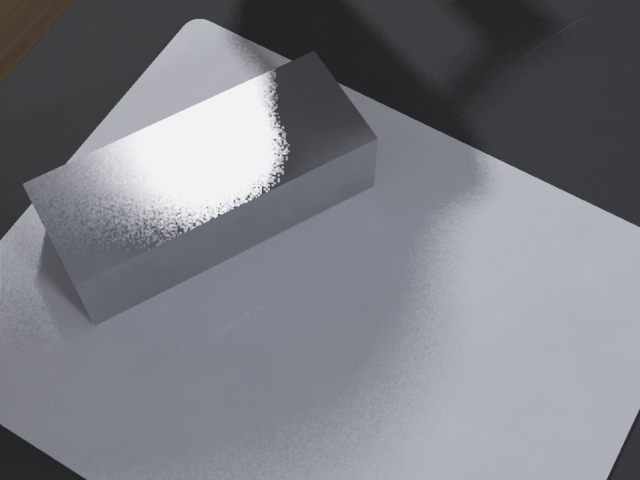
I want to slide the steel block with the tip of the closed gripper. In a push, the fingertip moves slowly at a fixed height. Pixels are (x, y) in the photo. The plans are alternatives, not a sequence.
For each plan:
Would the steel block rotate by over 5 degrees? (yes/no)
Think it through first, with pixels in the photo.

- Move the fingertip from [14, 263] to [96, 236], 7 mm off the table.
Center of mass: [207, 185]
Looking along the push, its line passes 1 mm left of the center of mass.
That leaves almost no lever to turn it.
Answer: no

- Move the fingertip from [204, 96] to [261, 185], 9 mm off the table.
Center of mass: [207, 185]
Looking along the push, its line passes 28 mm left of the center of mass.
Pushing on the left turns it clockwise.
Answer: yes

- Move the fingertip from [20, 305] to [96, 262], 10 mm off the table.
Center of mass: [207, 185]
Looking along the push, its line passes 1 mm left of the center of mass.
That leaves almost no lever to turn it.
Answer: no

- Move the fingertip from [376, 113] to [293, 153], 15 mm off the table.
Center of mass: [207, 185]
The line of the push goes through the center of mass.
That leaves almost no lever to turn it.
Answer: no
